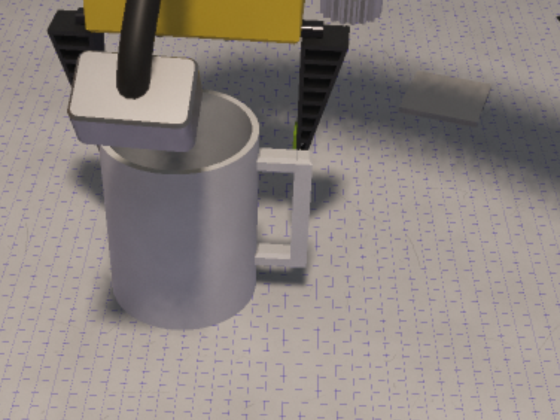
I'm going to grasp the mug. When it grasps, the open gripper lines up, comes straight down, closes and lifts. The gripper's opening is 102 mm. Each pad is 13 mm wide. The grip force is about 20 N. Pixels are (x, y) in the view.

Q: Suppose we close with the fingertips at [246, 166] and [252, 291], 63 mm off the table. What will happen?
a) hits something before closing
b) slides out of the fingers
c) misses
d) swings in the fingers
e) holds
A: a
